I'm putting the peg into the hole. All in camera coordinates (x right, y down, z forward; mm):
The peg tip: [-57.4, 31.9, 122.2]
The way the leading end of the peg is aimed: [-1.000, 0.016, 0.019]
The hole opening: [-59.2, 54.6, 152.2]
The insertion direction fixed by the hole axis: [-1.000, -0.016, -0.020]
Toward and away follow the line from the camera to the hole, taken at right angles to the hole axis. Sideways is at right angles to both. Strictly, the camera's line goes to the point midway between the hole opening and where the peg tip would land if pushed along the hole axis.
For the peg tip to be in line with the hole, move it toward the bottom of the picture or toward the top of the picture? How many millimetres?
down, 12 mm
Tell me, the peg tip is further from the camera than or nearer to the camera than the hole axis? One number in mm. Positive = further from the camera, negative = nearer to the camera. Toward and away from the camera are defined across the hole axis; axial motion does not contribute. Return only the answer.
-36
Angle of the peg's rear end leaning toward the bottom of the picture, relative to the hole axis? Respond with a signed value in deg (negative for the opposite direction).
-1
